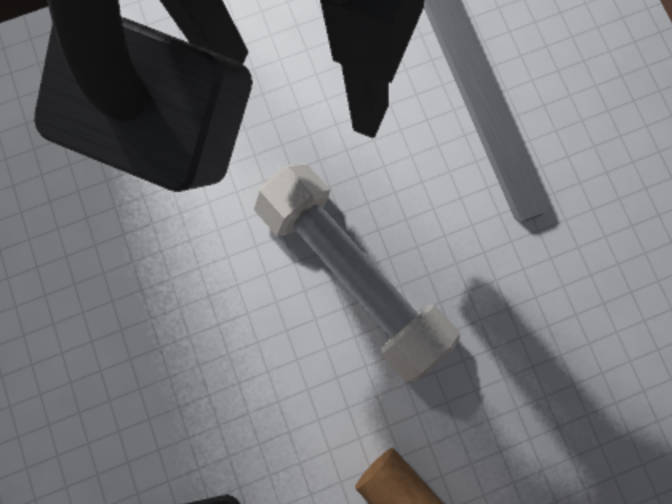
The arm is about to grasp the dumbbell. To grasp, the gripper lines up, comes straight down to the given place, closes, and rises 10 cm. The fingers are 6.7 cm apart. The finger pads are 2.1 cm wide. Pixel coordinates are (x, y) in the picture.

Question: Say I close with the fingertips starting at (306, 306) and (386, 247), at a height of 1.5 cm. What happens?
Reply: It's held firmly, and lifts cleanly.
